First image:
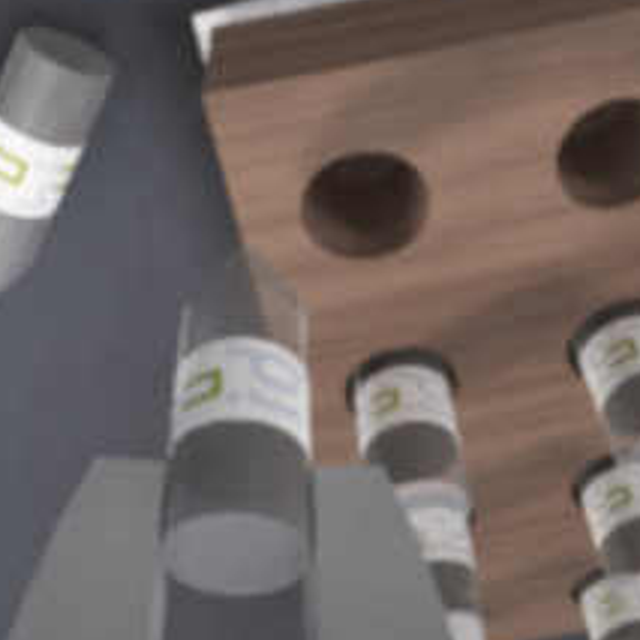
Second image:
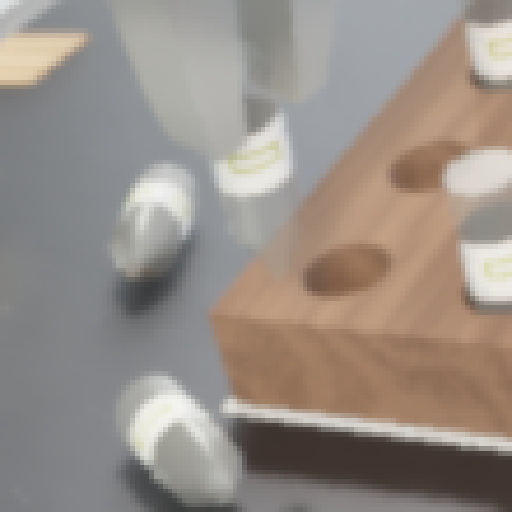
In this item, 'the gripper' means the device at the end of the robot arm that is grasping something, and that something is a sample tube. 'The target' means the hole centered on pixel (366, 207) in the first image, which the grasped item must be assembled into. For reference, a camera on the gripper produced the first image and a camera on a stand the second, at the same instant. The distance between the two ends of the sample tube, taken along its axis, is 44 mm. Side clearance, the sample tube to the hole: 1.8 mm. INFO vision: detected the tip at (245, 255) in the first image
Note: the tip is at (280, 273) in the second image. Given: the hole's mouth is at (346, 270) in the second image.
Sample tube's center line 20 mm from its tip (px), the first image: (242, 371)
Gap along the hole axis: 10 mm
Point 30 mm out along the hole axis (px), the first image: (390, 363)
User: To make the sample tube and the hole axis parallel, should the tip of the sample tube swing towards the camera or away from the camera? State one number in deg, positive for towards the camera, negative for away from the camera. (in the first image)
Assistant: -2
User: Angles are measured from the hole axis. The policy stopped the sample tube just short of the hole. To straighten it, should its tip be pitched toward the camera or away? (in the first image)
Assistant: Its tip should be pitched away from the camera.
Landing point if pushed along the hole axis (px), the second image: (293, 317)
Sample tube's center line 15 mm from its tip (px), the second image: (263, 204)
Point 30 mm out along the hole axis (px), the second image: (308, 131)
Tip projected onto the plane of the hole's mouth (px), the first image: (246, 211)
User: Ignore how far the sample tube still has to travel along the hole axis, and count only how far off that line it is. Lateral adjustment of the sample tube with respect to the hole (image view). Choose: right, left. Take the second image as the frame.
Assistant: Right
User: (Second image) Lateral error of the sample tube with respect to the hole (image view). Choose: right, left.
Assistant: Left
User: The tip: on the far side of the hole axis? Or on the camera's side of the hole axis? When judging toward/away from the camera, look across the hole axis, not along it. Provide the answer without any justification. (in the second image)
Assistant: Camera's side
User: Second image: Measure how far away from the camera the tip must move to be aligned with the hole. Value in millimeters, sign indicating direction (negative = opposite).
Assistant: 10
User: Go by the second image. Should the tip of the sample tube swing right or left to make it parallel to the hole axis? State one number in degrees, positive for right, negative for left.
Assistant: 1
